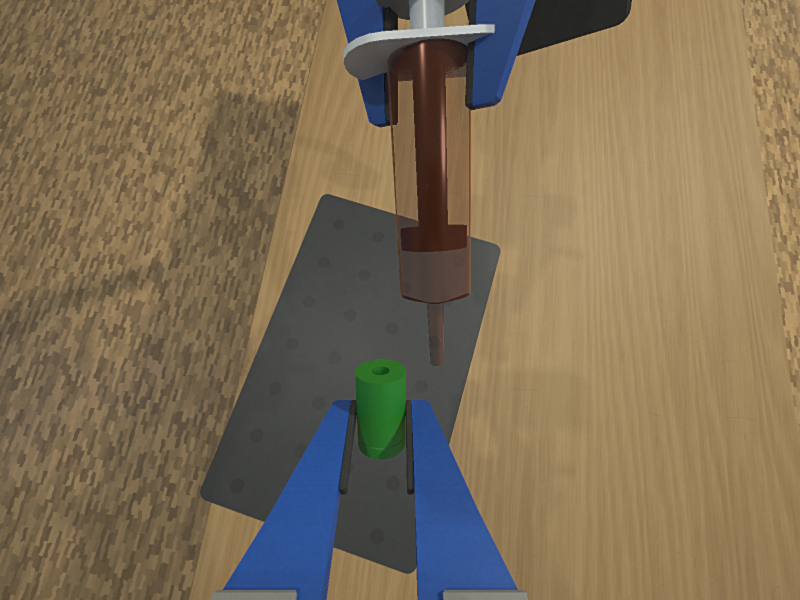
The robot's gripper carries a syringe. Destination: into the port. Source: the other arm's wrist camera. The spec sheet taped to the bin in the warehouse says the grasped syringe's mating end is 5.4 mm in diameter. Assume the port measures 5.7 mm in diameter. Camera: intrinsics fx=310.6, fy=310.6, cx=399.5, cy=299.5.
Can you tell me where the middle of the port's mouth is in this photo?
(380,370)
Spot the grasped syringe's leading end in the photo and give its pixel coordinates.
(437,363)
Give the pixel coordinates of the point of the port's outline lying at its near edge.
(379,375)
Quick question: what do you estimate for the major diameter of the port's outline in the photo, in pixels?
18 px
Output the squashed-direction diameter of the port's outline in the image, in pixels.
9 px
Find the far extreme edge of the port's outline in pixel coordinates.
(381,366)
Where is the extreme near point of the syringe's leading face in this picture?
(437,366)
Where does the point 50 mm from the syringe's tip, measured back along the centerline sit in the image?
(432,207)
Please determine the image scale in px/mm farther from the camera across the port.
1.5
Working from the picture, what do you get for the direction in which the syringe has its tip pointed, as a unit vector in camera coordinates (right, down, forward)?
[0.06, 0.96, 0.27]
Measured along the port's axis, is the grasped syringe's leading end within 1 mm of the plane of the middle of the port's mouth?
yes
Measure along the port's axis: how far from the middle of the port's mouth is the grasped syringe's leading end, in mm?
0.3 mm
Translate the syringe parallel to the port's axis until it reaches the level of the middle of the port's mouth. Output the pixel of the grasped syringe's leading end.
(437,363)
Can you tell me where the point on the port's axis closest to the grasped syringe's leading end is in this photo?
(380,369)
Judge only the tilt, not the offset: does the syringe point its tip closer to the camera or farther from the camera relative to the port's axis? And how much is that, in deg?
farther, 1°
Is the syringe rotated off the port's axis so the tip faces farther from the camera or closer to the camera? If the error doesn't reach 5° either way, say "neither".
neither
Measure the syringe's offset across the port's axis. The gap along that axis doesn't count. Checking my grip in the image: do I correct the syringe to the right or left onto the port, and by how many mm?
Left, 18.4 mm
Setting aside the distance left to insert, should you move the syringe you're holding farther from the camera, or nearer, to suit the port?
Nearer
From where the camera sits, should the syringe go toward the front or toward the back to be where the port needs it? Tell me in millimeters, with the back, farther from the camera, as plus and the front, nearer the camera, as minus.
-5.4 mm
